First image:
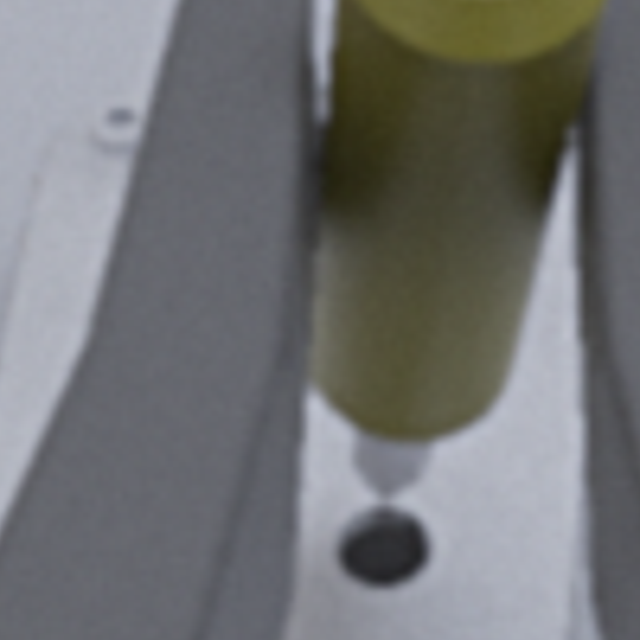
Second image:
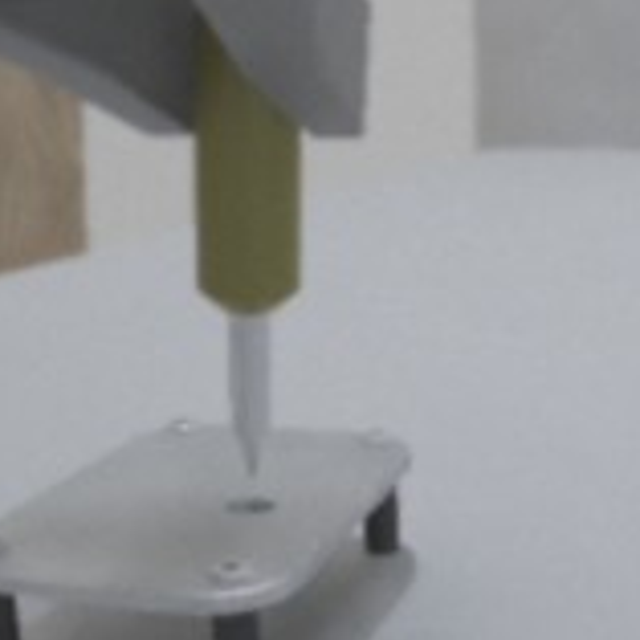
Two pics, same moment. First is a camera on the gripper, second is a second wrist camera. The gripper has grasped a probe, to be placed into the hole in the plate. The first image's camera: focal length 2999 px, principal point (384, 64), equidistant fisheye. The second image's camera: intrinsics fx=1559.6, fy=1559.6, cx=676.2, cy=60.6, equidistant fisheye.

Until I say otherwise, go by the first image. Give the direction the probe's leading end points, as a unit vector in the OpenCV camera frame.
[-0.06, 0.48, 0.87]
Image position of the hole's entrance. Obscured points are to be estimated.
(383, 546)
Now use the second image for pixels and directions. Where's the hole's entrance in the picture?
(250, 506)
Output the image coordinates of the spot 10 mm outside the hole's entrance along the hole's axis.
(245, 423)
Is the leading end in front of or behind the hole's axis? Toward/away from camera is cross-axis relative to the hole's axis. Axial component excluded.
behind
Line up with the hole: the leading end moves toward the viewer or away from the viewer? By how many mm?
toward, 1.6 mm
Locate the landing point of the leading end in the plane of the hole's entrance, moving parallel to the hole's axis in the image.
(254, 502)
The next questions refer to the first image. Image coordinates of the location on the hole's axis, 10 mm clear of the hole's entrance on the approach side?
(381, 461)
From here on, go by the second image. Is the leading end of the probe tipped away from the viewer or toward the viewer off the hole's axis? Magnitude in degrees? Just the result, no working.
away, 12°
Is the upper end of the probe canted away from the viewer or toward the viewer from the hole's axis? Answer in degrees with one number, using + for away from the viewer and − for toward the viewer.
-12
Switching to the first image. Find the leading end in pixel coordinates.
(383, 496)
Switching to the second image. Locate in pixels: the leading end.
(252, 475)
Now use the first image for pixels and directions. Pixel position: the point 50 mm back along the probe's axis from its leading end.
(447, 120)
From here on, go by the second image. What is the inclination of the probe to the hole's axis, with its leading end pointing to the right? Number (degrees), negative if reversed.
-1
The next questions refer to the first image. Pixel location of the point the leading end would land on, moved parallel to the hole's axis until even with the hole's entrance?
(384, 524)
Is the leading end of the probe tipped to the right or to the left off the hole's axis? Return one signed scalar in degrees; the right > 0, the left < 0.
-4
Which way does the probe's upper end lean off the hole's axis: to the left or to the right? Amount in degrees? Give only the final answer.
right, 4°
